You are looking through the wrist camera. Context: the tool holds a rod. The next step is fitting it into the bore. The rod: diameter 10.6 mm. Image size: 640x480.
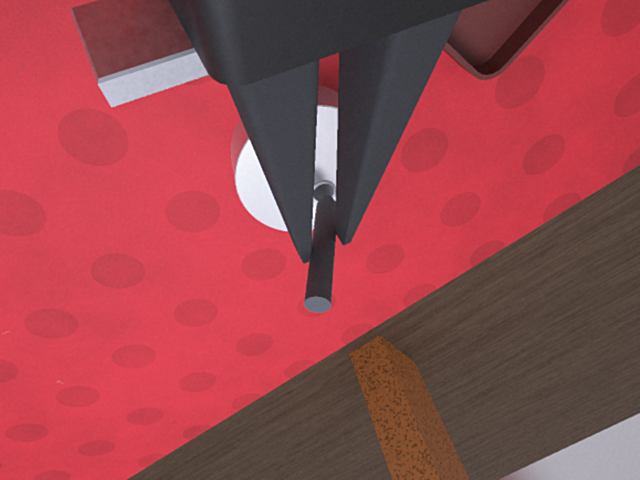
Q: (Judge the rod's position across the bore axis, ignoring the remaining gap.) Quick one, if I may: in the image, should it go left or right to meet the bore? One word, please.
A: left
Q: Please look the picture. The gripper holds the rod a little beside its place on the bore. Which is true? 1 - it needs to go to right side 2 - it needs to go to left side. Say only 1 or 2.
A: 2
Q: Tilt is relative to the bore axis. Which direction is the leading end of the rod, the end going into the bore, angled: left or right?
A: right
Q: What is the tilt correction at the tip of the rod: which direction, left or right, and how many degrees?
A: Left, 18.4°
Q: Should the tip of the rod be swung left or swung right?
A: It should be swung left.
